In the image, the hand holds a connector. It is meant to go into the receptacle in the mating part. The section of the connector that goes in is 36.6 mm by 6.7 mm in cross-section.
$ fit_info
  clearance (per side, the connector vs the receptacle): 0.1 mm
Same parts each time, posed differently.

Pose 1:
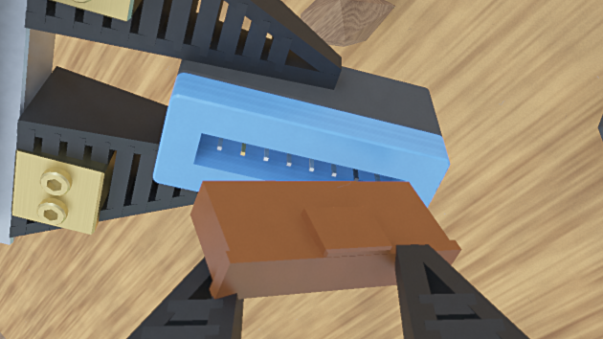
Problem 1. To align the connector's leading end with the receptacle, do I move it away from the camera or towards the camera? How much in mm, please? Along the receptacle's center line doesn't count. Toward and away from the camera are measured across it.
5.8 mm away
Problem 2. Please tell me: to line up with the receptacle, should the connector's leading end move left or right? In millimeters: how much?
1.0 mm left

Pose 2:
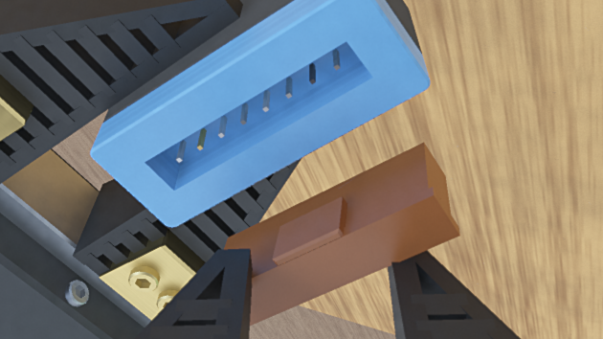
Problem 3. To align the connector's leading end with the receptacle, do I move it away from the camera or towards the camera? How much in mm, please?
15.6 mm towards
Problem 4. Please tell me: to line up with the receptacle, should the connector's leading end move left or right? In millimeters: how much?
12.2 mm left

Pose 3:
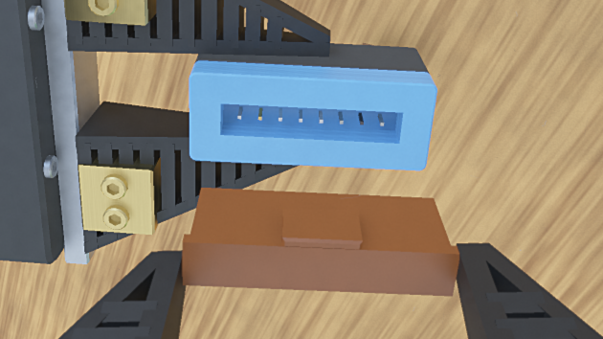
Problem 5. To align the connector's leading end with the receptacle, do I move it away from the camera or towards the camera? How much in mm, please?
0.1 mm towards
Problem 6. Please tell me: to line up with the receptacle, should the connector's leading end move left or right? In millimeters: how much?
0.1 mm left

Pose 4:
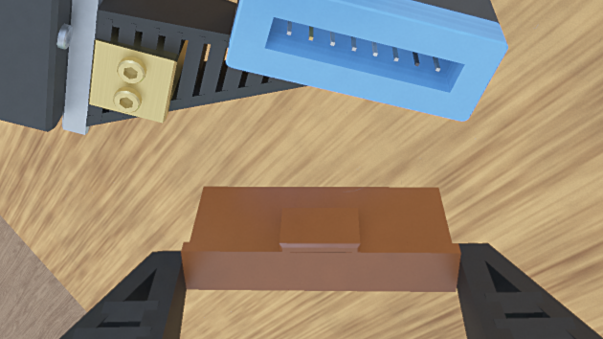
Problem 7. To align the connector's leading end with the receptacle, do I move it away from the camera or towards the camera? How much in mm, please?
6.8 mm towards
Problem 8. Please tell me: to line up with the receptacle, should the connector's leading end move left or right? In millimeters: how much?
8.7 mm right

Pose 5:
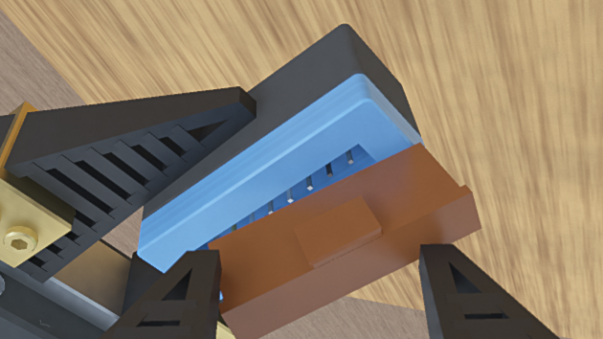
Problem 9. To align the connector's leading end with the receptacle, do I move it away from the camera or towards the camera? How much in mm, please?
4.8 mm away
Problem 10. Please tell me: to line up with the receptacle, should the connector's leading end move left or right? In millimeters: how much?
6.6 mm left

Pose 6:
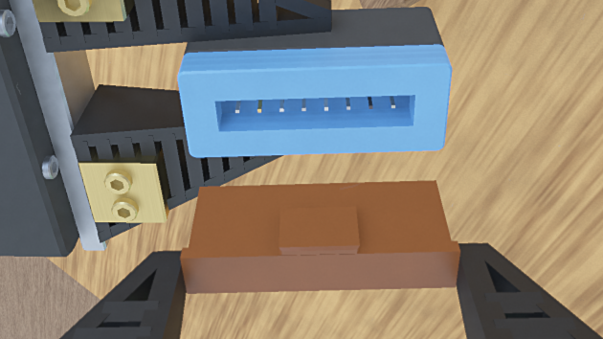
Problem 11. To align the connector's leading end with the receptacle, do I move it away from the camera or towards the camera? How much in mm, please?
0.0 mm
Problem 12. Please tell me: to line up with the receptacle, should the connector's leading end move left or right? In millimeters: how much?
0.0 mm

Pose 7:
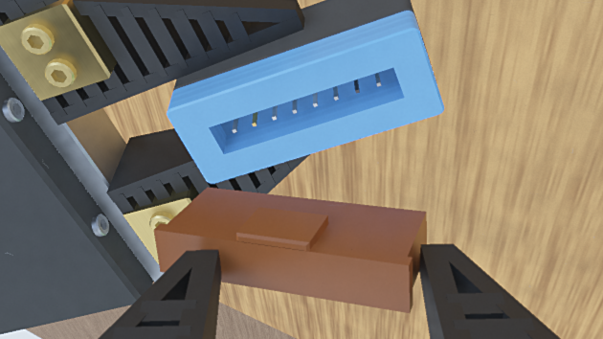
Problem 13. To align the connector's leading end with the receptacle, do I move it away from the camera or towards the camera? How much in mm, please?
2.4 mm towards
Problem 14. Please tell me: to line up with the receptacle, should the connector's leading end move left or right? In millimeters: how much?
1.0 mm left

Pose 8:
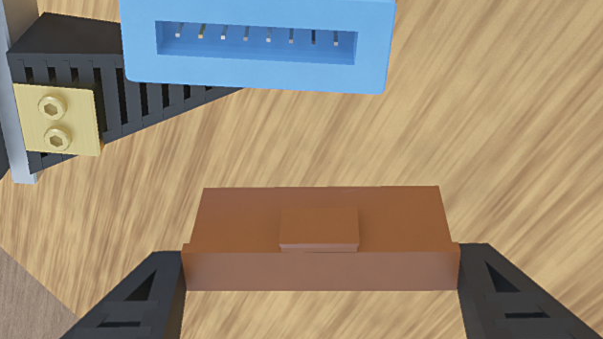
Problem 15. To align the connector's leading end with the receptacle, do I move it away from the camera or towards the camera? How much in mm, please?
12.8 mm towards
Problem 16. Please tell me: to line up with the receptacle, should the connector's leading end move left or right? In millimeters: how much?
12.5 mm left
